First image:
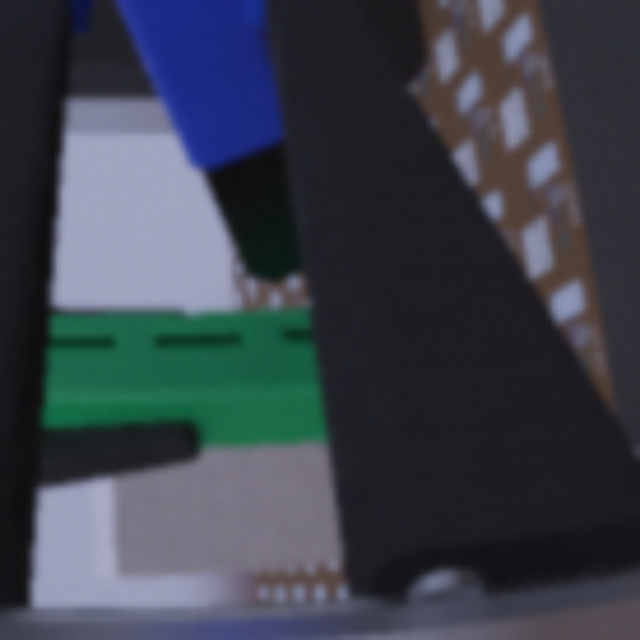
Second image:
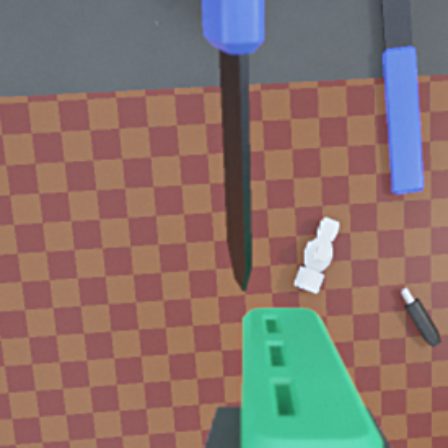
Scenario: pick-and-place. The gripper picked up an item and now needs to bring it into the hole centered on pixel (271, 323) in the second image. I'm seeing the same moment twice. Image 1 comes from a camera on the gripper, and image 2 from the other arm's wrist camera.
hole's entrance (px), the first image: (328, 331)
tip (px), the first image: (291, 276)
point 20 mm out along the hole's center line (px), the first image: (337, 289)
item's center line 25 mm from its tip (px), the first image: (269, 217)
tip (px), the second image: (240, 284)
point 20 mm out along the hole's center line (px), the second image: (272, 246)
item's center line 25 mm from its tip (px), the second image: (236, 181)
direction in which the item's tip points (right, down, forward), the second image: [0.02, 0.84, 0.55]
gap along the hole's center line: 11.8 mm
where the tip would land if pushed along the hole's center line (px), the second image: (240, 331)
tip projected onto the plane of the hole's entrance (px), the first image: (287, 301)

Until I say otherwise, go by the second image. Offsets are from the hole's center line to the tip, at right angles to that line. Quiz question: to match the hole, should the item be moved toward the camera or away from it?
Away from it

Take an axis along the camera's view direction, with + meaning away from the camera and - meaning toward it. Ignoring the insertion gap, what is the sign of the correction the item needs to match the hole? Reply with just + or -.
+

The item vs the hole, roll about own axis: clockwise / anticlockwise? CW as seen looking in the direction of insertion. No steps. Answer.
anticlockwise

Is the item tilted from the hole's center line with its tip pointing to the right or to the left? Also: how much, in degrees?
1° right

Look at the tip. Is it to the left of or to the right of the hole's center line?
left

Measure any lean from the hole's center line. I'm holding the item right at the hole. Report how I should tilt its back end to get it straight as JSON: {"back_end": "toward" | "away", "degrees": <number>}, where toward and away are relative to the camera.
{"back_end": "away", "degrees": 14}
